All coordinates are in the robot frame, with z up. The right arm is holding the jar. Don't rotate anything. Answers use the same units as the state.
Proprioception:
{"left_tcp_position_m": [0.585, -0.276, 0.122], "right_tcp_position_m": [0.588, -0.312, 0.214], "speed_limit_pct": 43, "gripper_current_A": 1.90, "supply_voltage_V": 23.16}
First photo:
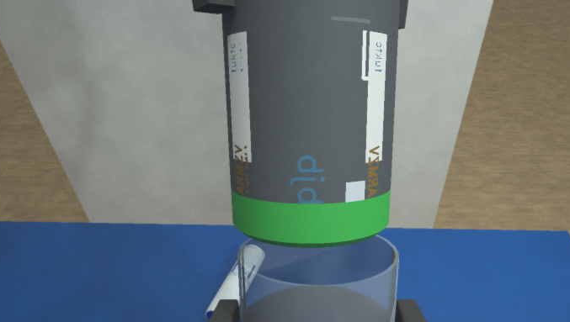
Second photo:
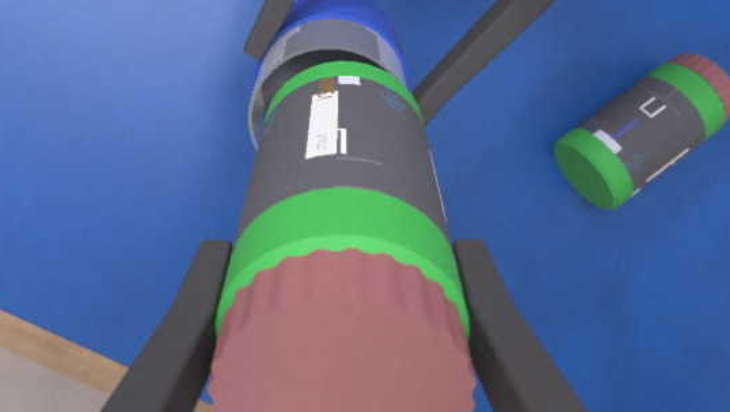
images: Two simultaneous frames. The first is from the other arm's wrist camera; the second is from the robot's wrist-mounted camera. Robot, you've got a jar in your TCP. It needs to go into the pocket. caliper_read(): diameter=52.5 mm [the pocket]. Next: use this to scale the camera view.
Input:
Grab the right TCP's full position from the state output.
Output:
[0.588, -0.312, 0.214]

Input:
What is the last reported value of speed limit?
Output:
43%
